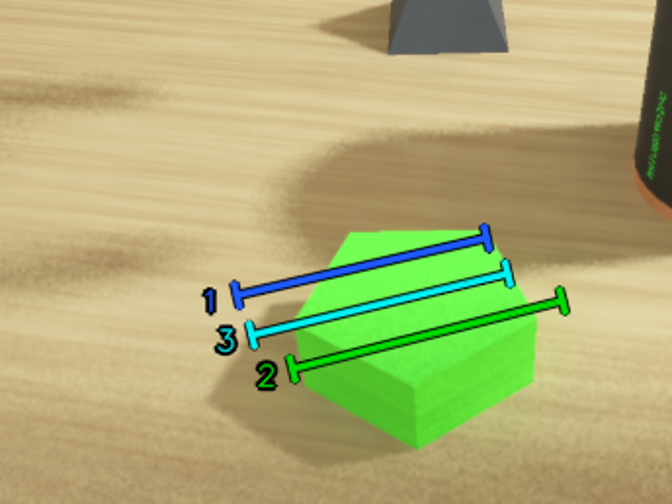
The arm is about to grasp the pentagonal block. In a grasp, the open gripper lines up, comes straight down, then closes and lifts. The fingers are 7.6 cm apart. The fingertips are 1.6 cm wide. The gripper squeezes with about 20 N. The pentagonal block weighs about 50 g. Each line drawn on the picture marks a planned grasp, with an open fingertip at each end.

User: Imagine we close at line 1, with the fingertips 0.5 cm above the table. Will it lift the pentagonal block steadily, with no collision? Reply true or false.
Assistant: false
